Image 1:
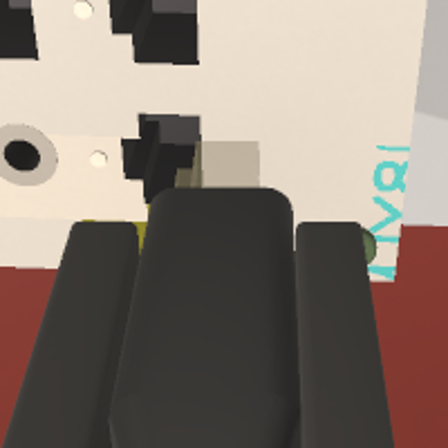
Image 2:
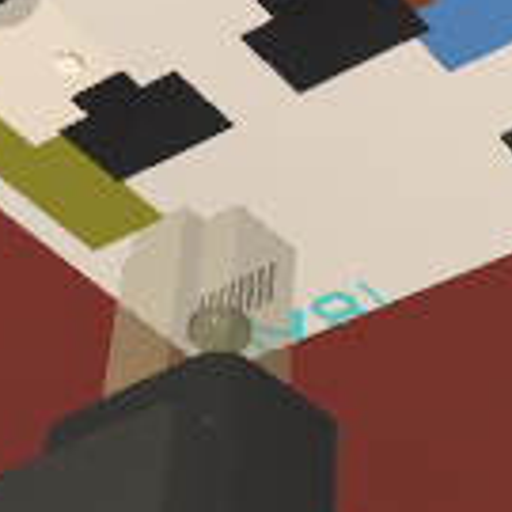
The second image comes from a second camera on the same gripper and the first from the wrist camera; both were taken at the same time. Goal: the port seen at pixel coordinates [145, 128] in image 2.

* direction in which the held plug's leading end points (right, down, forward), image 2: [0.01, -0.69, 0.73]
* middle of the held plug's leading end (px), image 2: (209, 253)
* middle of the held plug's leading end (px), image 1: (228, 187)
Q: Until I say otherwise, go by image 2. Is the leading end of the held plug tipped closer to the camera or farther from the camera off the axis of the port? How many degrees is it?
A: 0°
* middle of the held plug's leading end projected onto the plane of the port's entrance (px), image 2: (221, 175)
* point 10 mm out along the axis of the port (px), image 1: (160, 206)
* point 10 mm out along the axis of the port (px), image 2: (124, 228)
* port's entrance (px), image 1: (171, 160)
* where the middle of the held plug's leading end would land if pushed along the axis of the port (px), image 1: (233, 151)
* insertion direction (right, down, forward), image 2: [0.06, -0.67, 0.74]
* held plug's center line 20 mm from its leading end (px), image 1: (221, 295)
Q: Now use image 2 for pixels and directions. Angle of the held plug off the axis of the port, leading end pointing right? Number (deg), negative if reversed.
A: -3
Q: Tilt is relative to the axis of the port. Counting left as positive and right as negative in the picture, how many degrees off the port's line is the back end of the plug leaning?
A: -3°
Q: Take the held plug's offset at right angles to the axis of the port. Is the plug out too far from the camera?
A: Yes
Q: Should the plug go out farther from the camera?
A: No
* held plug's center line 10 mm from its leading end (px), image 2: (197, 365)
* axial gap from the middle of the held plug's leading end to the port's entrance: 0.008 m
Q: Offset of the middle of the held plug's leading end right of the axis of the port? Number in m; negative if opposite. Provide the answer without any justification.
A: 0.006
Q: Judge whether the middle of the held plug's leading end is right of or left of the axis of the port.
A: right
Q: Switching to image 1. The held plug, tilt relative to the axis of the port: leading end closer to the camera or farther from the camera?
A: farther
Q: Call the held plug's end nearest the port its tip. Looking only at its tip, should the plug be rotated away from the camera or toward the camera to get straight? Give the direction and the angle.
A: Toward the camera, 2°
